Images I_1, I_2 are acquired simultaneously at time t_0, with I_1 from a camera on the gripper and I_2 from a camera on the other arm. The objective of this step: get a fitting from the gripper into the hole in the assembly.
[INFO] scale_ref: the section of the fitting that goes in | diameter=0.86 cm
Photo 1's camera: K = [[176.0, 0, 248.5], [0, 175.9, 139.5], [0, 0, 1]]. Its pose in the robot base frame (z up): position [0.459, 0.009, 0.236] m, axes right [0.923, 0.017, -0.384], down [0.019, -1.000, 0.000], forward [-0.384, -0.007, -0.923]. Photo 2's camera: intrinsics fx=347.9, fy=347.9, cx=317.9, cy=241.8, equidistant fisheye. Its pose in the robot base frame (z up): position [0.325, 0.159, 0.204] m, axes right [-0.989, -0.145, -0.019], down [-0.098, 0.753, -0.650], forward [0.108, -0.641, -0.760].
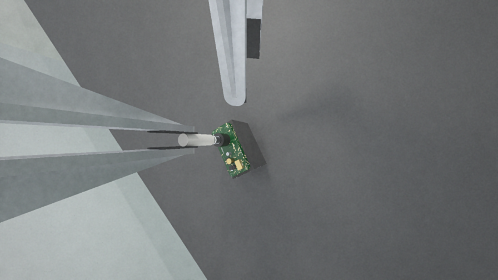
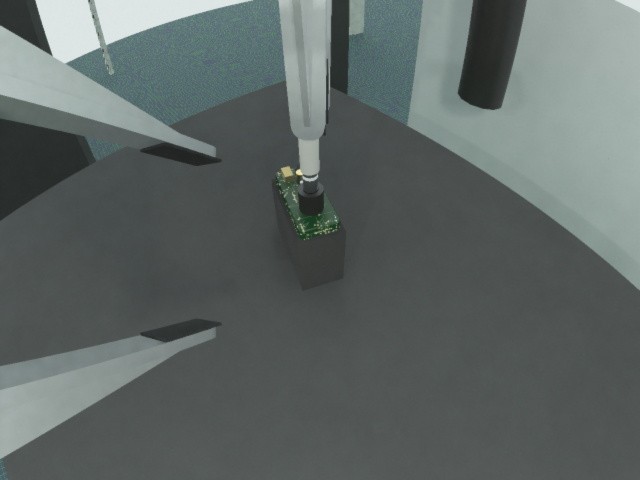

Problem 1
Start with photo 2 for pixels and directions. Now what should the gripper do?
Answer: It's lined up and straight, so push it straight in.
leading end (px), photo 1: x=217, y=139
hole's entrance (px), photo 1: x=217, y=139
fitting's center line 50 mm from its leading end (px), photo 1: x=184, y=139
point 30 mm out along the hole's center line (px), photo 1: x=200, y=139
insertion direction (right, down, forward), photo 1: [0.38, 0.00, 0.92]
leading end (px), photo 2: x=310, y=188
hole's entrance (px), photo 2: x=310, y=188
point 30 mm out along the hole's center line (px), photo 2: x=308, y=145
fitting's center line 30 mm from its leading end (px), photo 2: x=308, y=145
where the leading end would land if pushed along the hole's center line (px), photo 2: x=310, y=188
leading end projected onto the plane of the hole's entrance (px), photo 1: x=217, y=139
